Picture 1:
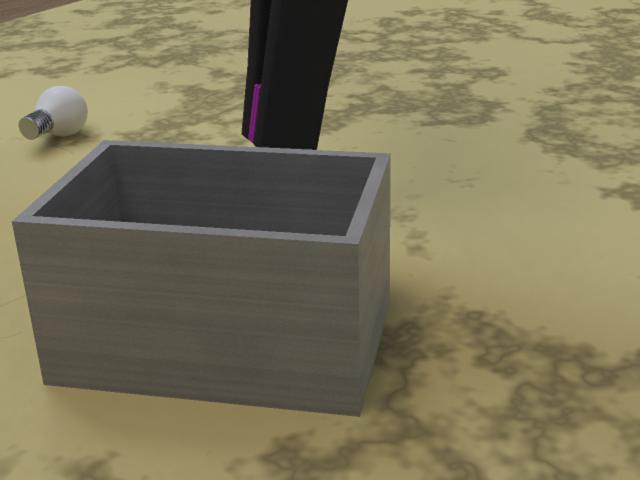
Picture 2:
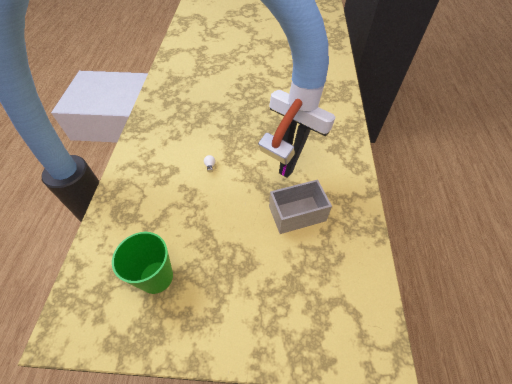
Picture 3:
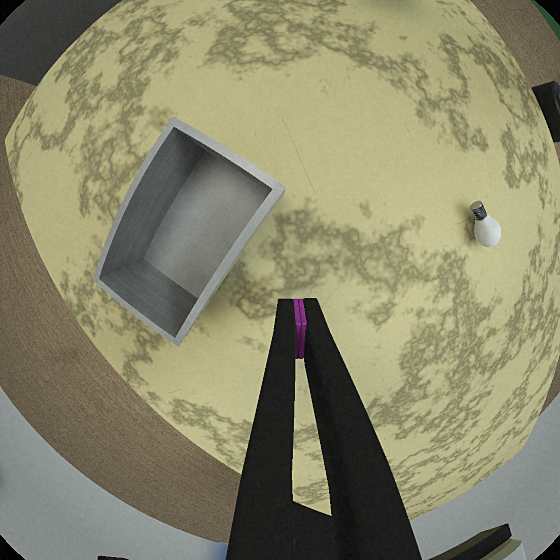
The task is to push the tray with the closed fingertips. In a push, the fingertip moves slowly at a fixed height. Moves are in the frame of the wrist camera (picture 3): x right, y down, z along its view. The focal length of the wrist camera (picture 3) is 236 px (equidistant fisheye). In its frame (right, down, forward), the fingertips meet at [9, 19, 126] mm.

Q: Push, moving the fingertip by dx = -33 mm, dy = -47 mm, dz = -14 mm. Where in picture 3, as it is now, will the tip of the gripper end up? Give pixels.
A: [230, 224]

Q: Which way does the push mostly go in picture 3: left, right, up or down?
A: up

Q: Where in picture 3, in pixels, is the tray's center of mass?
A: [191, 231]

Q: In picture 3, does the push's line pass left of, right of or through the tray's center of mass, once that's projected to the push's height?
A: Right of it

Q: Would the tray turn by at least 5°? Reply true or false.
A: true
